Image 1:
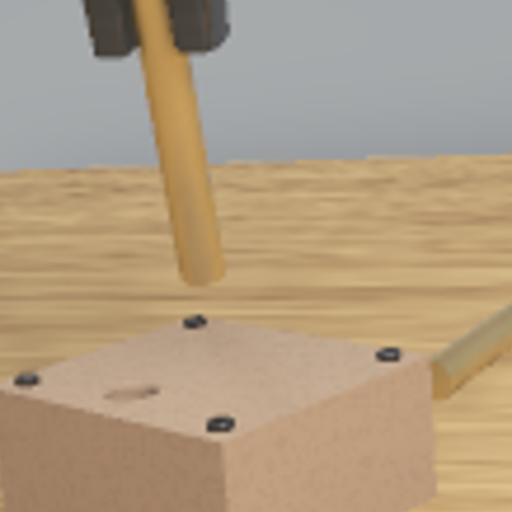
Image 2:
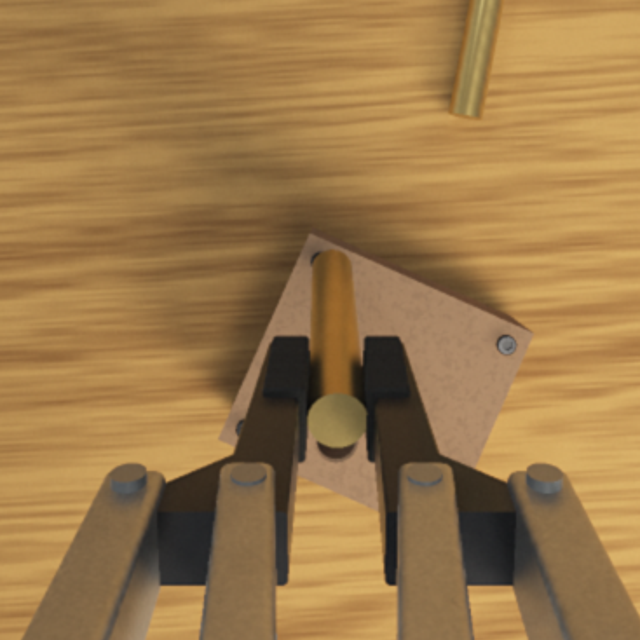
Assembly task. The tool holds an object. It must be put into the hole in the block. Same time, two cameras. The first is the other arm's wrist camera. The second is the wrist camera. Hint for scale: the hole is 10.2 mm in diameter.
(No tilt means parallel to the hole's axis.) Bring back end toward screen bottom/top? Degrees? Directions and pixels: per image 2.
Toward screen top, 15°
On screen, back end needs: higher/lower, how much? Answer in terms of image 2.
Higher, 15°
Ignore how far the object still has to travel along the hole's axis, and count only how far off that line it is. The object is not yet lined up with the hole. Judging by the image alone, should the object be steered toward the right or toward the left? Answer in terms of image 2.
Toward the right
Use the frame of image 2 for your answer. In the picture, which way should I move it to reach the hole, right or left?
right
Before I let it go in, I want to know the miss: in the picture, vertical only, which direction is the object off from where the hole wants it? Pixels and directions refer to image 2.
Up
